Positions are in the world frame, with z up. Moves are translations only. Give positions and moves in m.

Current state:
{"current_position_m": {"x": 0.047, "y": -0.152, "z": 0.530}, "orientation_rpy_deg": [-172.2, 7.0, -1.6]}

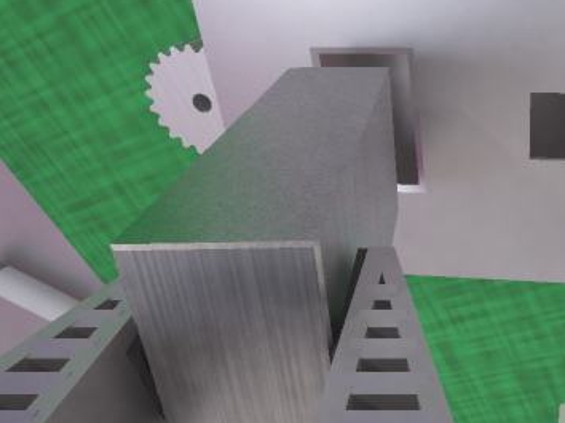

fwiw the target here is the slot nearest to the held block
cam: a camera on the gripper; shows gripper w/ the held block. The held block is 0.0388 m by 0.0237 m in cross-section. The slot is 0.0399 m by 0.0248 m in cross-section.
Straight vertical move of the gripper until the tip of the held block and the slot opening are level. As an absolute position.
{"x": 0.047, "y": -0.152, "z": 0.511}
